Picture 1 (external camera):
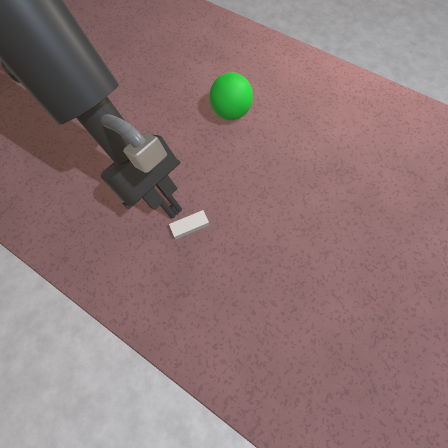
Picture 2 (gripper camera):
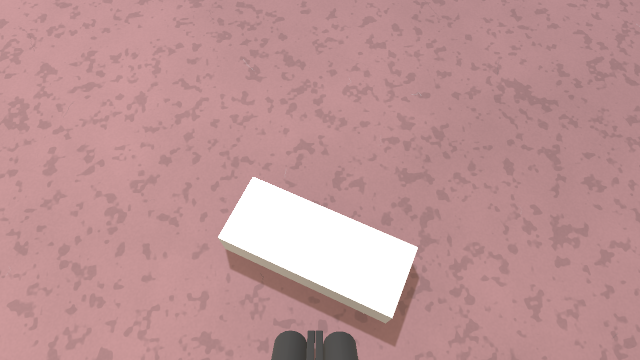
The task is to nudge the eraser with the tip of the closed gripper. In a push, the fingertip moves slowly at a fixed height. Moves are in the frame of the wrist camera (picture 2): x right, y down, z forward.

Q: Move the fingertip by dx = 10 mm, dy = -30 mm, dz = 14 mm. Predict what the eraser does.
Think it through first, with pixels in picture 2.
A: The push goes from (315, 346) to (349, 227).
In picture 2, it goes mostly up.
The center of mass is at (317, 248).
The push's line passes right of the center of mass.
Pushing up, right of the center of mass, turns it counterclockwise.
Answer: It slides, and turns counterclockwise by about 40° (seen from above).
